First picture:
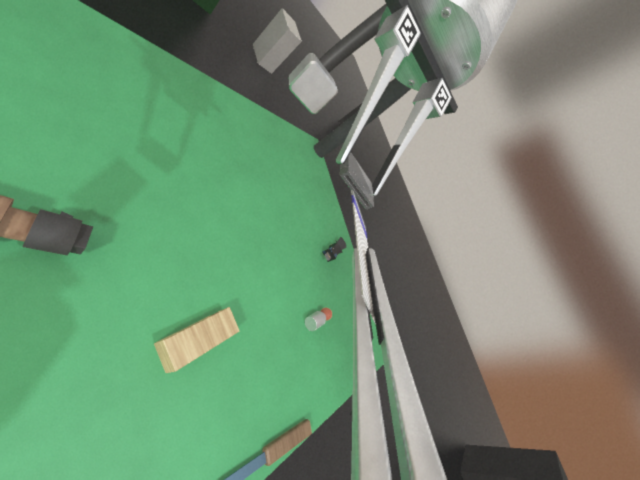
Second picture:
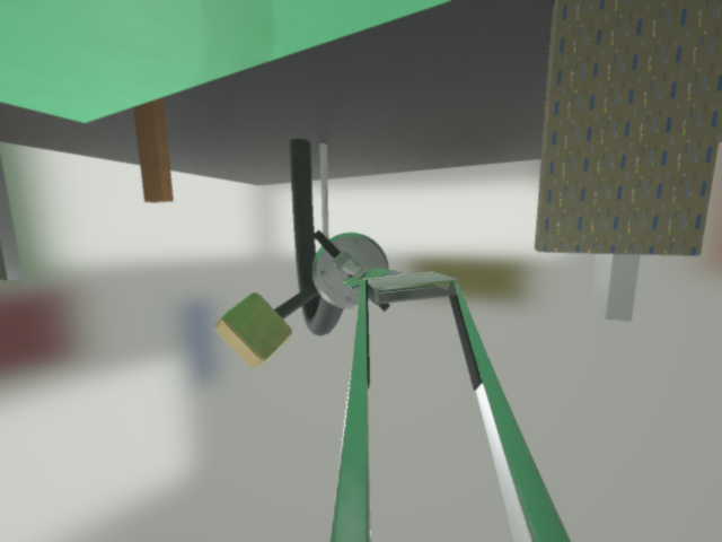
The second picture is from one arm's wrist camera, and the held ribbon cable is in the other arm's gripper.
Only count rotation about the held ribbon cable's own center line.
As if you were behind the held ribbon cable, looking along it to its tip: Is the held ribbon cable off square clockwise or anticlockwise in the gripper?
Anticlockwise

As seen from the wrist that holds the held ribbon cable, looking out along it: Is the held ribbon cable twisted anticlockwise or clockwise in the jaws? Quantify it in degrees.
23° anticlockwise
